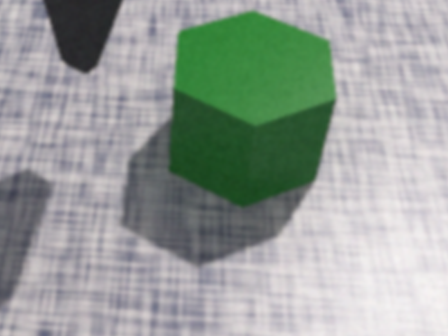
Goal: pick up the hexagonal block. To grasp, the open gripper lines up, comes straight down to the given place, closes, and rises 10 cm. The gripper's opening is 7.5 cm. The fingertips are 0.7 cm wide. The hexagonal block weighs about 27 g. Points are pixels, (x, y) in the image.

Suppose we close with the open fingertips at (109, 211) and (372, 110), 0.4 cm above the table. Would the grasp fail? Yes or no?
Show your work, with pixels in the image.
Way in: clear.
The fingers overlap it by 2.3 cm from their tips.
Width at the pads: 4.1 cm
Once gripped, the pads press on it head-on.
Weight: about 27 g
Center of mass: (247, 106), 0.8 cm horizontally from the middle of where it's gripped
The pads can hold that.
Answer: No
